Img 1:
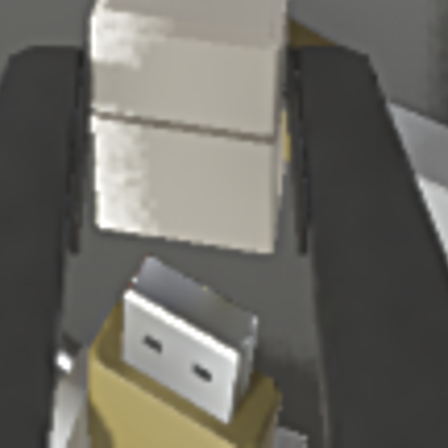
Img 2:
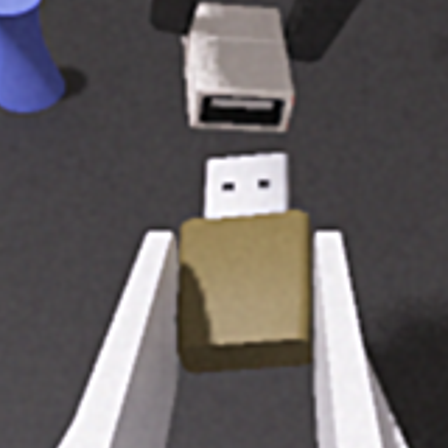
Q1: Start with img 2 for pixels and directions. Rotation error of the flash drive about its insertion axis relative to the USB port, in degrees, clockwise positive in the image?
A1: -17
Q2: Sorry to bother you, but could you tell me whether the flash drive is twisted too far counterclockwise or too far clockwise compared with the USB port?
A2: Counterclockwise
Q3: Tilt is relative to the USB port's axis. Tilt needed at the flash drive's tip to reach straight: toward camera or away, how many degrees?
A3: Away, 7°
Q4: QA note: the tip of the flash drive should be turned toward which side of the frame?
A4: Left
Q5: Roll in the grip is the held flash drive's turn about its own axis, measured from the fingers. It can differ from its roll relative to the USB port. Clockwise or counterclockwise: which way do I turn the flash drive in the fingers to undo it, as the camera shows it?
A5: clockwise
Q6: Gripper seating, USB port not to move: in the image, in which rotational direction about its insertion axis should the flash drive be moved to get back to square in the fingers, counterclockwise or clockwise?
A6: Clockwise
